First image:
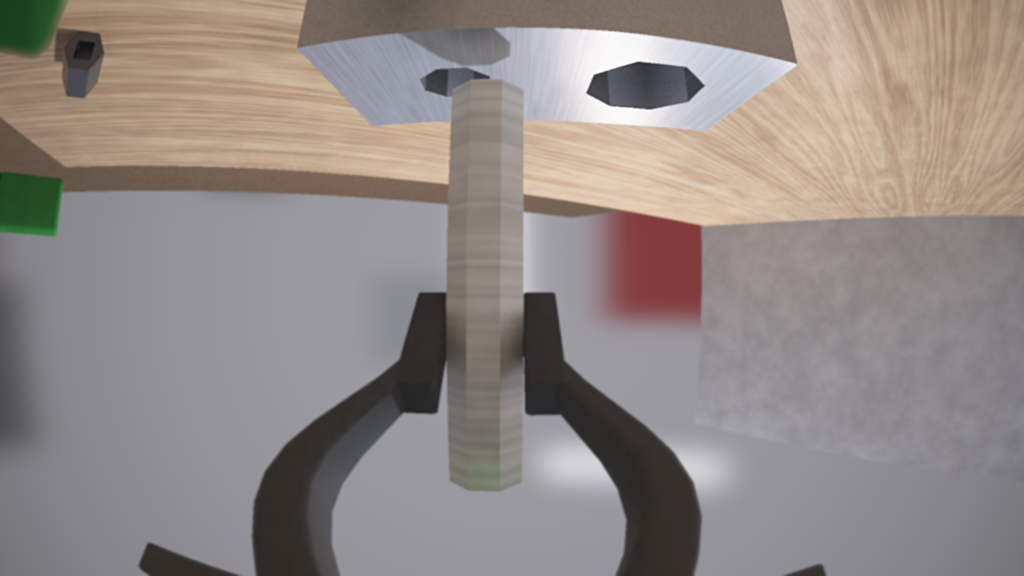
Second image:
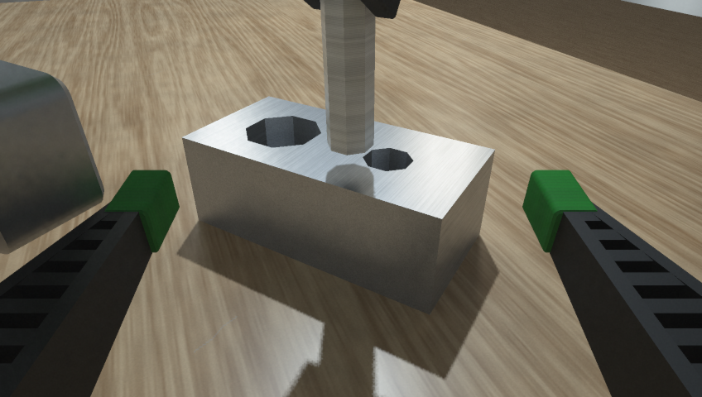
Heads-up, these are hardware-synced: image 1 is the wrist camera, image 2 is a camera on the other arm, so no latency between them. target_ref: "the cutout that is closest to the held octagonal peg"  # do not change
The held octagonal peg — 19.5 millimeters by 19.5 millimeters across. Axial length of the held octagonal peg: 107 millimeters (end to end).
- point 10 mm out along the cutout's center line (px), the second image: (389, 139)

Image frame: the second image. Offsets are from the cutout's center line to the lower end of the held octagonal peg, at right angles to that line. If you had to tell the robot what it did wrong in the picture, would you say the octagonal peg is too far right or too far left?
I'd say it's too far left.

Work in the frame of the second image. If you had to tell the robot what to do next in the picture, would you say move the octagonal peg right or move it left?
I'd say move it right.
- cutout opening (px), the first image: (456, 83)
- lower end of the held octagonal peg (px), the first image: (488, 95)

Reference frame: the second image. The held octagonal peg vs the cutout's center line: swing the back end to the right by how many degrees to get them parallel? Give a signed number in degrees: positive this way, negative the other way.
1

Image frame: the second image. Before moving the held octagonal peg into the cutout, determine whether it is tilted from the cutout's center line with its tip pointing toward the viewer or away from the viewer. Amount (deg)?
away, 3 degrees
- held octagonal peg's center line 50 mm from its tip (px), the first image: (485, 270)
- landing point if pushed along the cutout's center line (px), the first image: (489, 60)
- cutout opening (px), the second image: (388, 159)

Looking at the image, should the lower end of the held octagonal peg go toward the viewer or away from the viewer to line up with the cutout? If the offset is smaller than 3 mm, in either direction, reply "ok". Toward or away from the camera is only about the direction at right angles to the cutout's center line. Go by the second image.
away
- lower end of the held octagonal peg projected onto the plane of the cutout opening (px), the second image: (350, 166)
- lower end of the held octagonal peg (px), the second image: (350, 143)
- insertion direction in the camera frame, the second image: [0.00, 0.85, 0.53]
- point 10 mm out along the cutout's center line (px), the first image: (455, 110)
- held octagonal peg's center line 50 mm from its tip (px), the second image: (348, 29)

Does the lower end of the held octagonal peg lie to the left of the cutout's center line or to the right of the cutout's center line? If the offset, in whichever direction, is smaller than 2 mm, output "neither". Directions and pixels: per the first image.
right

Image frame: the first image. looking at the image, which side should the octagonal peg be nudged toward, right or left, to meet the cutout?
left
